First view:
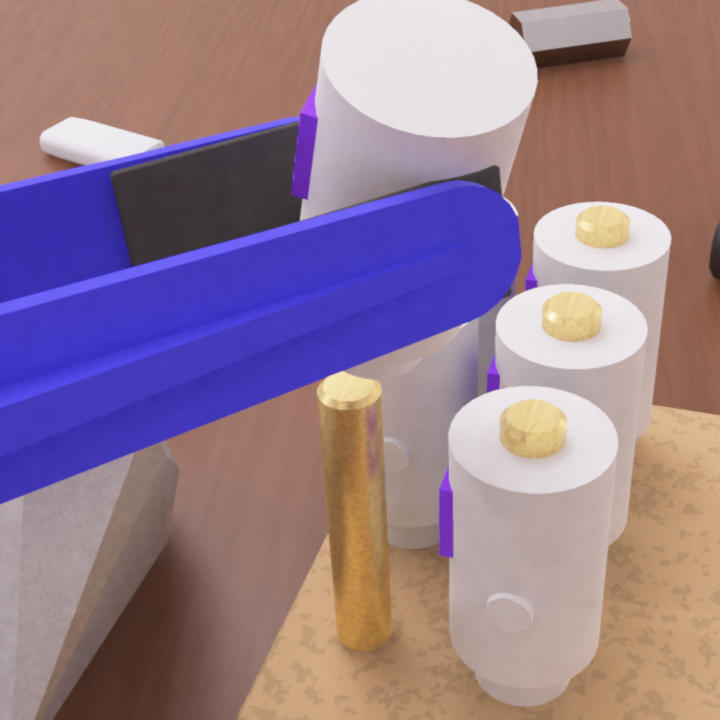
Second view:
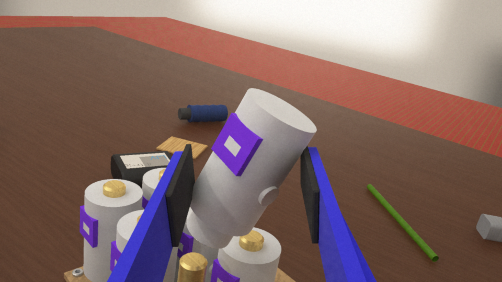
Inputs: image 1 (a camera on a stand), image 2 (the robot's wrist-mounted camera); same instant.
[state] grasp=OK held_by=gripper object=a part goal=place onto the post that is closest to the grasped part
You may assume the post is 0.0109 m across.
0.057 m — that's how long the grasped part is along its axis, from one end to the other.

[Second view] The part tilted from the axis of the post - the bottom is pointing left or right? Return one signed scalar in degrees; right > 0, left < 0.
-20.1
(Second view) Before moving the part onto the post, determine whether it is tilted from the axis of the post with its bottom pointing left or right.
left
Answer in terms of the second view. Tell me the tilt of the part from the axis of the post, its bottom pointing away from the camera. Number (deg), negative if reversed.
0.6
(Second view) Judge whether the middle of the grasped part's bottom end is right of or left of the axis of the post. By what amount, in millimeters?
right, 3.9 mm
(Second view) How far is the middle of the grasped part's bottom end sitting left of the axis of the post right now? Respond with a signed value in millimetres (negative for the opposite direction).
-3.9
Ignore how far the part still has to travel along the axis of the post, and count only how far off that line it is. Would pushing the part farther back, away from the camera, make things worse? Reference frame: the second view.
Yes
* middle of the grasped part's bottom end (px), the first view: (371, 334)
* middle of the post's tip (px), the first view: (348, 385)
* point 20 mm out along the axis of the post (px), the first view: (342, 285)
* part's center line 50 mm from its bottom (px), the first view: (421, 102)
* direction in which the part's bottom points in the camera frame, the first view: [-0.12, 0.59, 0.80]
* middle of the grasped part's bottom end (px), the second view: (207, 231)
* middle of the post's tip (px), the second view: (193, 259)
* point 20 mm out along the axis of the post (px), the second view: (199, 216)
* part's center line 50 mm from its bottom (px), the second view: (272, 126)
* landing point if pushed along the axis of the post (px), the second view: (204, 256)
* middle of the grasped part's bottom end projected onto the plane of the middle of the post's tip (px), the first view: (374, 391)
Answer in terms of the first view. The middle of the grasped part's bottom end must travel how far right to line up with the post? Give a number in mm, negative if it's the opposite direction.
-4.2
